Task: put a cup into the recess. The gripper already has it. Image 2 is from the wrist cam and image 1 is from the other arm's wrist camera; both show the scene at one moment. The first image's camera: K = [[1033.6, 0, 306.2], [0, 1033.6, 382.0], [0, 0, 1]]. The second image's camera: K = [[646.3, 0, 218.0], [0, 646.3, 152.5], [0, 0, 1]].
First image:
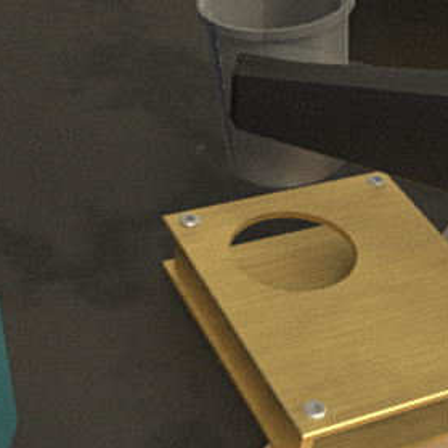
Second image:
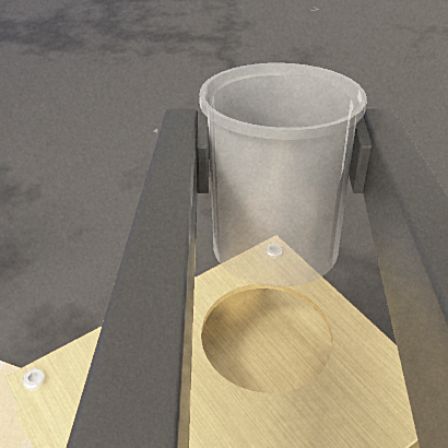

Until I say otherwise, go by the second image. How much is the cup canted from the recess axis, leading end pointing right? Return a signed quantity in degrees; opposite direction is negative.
1.4
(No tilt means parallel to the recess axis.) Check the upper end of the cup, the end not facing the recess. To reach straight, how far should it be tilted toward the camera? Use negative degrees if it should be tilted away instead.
8.6°
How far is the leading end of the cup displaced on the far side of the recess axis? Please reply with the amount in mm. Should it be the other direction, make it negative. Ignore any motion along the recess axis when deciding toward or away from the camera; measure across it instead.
4.1
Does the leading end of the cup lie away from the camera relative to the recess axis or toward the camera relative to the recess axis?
away
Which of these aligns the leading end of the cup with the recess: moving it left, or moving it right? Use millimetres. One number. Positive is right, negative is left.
-0.5
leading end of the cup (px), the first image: (287, 153)
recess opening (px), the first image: (293, 249)
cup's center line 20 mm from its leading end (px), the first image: (281, 76)
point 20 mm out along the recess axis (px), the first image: (300, 185)
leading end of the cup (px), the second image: (275, 245)
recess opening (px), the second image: (266, 333)
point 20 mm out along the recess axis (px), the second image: (270, 281)
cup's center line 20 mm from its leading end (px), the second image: (278, 172)
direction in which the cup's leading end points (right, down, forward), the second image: [0.01, 0.88, 0.48]
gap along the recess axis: 27.7 mm
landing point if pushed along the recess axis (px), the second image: (269, 321)
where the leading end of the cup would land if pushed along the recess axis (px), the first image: (279, 244)
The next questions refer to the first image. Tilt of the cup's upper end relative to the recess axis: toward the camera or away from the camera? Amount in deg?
0.5° away
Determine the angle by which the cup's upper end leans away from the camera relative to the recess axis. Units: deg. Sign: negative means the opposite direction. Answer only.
0.5
